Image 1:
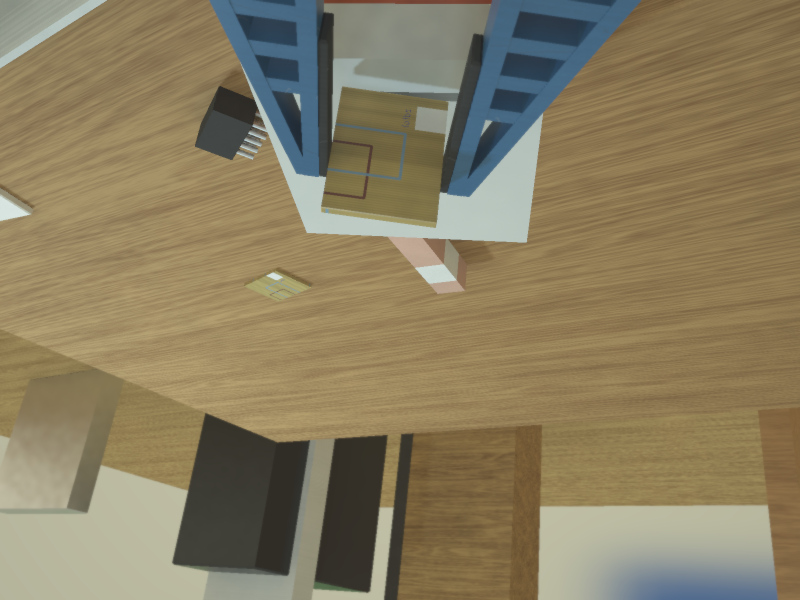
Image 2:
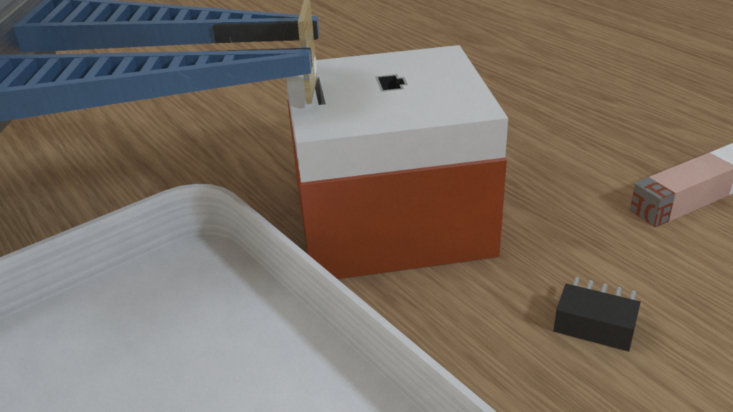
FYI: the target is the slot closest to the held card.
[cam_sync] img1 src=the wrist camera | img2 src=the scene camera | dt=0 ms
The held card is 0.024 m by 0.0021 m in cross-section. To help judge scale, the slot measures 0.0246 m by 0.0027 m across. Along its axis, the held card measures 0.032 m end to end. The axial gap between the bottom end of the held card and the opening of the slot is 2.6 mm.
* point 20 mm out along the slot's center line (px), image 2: [314, 41]
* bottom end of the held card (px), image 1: [395, 96]

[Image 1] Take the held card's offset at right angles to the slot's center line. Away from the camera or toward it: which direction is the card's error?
Toward the camera.

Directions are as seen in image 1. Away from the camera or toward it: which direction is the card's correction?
Away from the camera.
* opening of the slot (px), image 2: [318, 90]
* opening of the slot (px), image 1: [416, 96]
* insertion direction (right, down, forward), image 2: [0.04, 0.81, 0.58]
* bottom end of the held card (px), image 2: [311, 90]

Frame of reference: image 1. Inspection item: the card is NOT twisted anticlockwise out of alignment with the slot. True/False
True

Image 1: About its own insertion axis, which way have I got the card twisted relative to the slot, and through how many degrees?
Clockwise, through 10 degrees.
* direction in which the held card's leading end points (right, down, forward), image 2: [0.04, 0.81, 0.58]
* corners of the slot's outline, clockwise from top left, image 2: [312, 77], [319, 76], [325, 104], [318, 105]
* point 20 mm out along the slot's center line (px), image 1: [407, 168]

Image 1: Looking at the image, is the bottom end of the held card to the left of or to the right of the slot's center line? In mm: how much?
left, 5 mm
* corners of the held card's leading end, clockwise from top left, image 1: [342, 85], [448, 101], [447, 107], [341, 91]
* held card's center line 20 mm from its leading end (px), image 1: [385, 170]
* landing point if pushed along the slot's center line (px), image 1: [396, 87]
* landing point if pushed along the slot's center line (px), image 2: [312, 96]
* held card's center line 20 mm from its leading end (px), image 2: [307, 40]

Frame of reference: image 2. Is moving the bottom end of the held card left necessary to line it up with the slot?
no

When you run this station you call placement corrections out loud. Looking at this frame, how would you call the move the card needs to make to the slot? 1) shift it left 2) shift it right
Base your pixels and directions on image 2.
2
